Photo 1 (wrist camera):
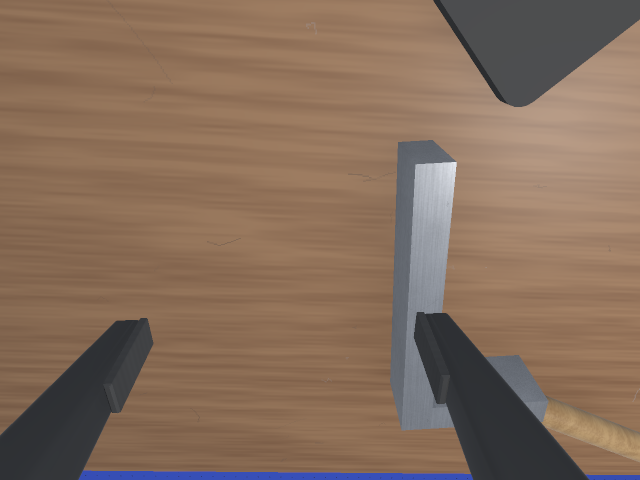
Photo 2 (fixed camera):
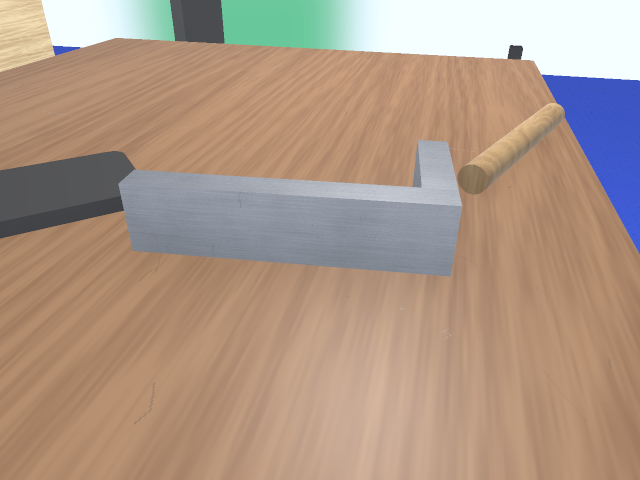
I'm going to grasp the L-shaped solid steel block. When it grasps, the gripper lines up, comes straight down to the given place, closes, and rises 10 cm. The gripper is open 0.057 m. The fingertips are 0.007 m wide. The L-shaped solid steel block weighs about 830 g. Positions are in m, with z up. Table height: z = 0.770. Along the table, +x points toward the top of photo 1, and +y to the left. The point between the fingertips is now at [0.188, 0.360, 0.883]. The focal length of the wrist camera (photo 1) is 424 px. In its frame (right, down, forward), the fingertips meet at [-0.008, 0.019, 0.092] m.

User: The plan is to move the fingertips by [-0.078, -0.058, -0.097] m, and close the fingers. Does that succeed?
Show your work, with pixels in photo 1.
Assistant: Open fingertips: [357, 328] and [468, 325]
Their height above the table: 0.016 m
Way in: clear.
The fingers overlap it by 0.018 m from their tips.
Width at the pads: 0.015 m
Once gripped, the pads press on it head-on.
Weight: about 830 g
Center of mass: [435, 327], 0.011 m horizontally from the middle of where it's gripped
The pads can hold that.
Answer: Yes

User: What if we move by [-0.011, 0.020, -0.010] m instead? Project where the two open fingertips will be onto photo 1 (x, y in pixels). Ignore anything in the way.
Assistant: [90, 341] and [321, 336]

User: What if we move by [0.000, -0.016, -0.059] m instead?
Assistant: [254, 218] and [421, 215]
